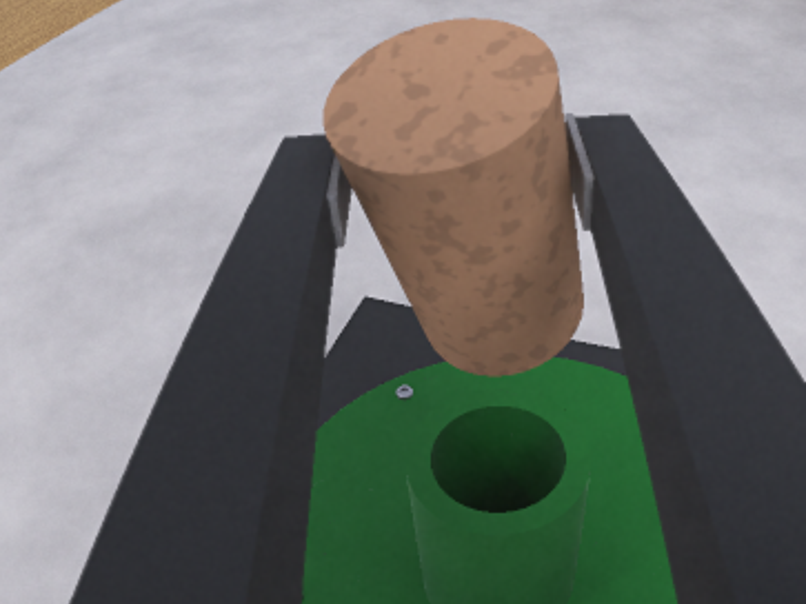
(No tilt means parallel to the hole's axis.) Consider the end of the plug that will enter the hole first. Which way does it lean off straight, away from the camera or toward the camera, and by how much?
Away from the camera, 11°
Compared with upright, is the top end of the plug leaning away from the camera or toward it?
toward
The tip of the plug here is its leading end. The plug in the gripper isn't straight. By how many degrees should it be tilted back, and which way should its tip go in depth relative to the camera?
11°, tip toward the camera
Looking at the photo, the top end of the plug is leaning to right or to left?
left
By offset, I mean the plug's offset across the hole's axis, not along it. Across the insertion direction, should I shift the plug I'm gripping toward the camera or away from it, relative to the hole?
I should shift it away from the camera.
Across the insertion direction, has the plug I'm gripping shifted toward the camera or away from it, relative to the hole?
It has shifted toward the camera.
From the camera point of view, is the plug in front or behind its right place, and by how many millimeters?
In front, 6 mm
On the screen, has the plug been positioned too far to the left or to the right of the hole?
It has been positioned too far to the right.
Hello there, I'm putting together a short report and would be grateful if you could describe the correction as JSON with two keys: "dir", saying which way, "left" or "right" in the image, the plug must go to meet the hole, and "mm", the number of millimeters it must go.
{"dir": "left", "mm": 1}
